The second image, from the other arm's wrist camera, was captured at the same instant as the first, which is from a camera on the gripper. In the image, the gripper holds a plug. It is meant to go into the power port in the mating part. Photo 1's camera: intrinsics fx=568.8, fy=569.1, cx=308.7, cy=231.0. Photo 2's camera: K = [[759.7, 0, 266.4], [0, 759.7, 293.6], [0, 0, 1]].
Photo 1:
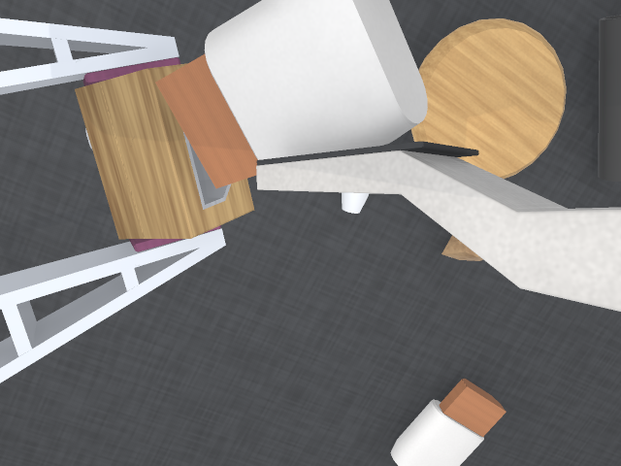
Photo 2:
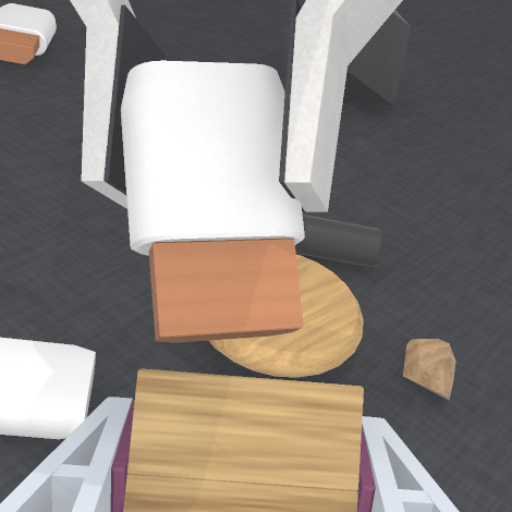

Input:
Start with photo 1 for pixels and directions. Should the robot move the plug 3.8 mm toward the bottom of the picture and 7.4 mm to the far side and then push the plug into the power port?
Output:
Not yet. Tilt the plug's rear end 10.0 degrees toward the bottom of the picture, pivoting on its tip. Twist it 12.4 degrees clockwise, as seen from its rear end. Then make that move, and slide it straight in.
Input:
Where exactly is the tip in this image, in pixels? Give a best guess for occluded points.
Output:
[199, 129]
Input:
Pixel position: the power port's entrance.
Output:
[207, 146]
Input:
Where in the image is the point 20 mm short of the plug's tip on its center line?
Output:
[270, 96]
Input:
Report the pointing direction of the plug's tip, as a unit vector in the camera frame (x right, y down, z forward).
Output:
[-0.76, 0.18, 0.62]
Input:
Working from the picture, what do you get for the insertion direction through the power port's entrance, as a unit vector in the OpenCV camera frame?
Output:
[-0.80, 0.01, 0.60]
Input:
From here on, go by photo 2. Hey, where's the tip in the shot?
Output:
[227, 336]
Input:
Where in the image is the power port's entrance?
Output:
[249, 380]
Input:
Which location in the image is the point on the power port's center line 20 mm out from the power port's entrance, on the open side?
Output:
[258, 266]
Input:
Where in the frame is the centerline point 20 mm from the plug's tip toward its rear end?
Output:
[217, 218]
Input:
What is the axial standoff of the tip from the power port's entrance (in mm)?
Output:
6.6
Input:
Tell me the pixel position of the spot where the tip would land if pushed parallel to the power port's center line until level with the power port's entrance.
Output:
[224, 376]
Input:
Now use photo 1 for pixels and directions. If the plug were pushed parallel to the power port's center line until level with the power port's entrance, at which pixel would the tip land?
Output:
[178, 132]
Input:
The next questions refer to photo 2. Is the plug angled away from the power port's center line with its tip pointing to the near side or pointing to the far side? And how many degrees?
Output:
0.6 degrees to the near side
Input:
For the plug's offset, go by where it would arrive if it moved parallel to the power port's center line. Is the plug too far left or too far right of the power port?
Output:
left
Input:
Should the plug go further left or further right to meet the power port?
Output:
right
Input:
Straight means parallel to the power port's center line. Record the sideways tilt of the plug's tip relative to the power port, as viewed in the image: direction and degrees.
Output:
Right, 10.0°
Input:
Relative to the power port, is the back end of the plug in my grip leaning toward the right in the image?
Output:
No
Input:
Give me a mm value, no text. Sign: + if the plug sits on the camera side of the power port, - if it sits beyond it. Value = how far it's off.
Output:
7.2
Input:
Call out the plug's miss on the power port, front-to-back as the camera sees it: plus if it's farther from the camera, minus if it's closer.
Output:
-7.2 mm
